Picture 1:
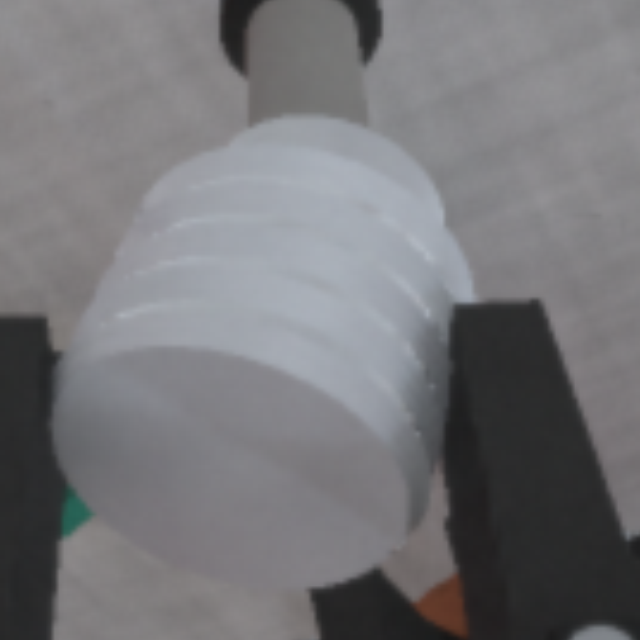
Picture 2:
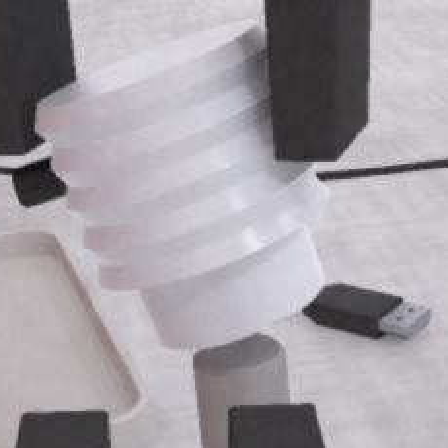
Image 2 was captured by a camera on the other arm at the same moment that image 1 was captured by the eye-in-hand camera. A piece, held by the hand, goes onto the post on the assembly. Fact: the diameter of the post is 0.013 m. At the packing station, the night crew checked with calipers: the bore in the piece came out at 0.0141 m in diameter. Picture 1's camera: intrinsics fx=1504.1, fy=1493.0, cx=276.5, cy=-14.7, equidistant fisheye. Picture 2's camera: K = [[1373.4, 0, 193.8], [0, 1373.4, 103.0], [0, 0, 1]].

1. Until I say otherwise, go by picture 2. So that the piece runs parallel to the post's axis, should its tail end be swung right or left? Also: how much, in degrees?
15° right
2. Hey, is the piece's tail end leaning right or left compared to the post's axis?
Left
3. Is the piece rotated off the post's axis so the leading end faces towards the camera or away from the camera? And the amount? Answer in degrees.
7° towards
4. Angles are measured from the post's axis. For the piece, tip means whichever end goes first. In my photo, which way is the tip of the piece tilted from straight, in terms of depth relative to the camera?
Toward the camera
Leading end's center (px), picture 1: (326,211)
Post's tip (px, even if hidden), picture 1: (313,171)
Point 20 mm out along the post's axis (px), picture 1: (324,307)
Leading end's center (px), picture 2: (241,309)
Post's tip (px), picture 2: (238,349)
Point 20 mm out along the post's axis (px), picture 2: (226,213)
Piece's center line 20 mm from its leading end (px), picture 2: (189,174)
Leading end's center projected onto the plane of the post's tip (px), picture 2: (245,350)
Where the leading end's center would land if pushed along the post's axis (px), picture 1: (322,172)
